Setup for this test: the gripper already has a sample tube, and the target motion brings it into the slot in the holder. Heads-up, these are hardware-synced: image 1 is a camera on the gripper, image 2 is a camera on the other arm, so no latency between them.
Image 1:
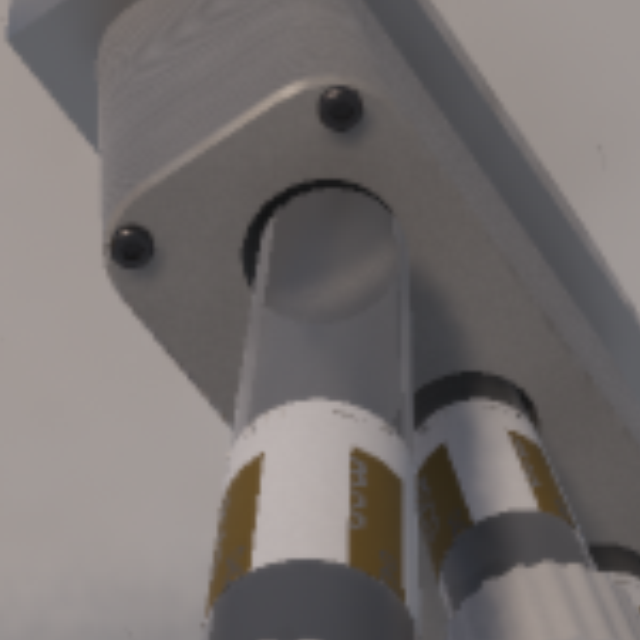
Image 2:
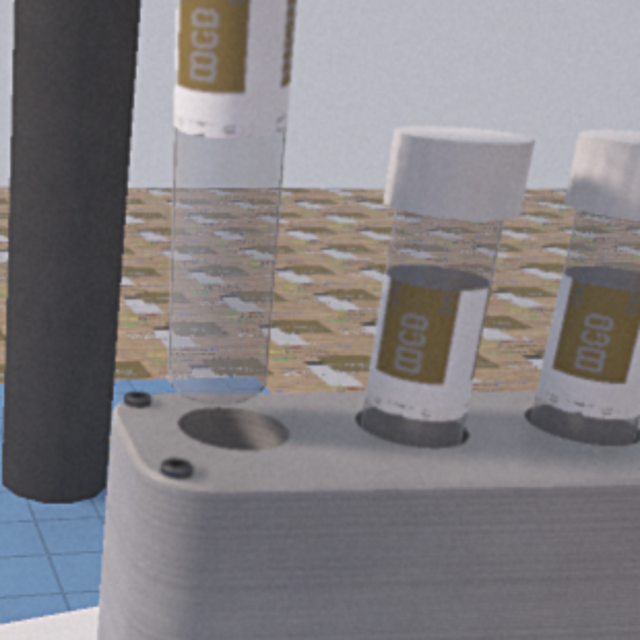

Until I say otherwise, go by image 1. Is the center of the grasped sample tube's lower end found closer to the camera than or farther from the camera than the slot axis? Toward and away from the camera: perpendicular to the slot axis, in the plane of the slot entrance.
closer
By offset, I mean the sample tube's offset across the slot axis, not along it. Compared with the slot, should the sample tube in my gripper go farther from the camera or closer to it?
It should go farther from the camera.
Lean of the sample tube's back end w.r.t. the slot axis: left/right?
left
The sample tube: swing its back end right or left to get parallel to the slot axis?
right
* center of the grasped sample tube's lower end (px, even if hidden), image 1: (334, 252)
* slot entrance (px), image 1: (322, 252)
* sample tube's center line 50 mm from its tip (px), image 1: (319, 508)
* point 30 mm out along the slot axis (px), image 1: (360, 383)
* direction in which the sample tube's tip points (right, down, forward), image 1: [0.09, -0.41, 0.91]
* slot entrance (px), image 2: (233, 428)
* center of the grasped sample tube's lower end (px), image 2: (216, 382)
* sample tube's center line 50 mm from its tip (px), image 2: (231, 95)
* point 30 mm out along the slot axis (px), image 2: (252, 261)
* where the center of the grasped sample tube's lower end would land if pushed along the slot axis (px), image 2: (212, 422)
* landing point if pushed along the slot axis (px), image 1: (325, 223)
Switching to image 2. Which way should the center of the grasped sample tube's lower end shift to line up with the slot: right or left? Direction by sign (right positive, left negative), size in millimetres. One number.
3.7
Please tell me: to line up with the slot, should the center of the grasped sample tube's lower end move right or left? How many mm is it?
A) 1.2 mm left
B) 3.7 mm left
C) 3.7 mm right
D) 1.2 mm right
C
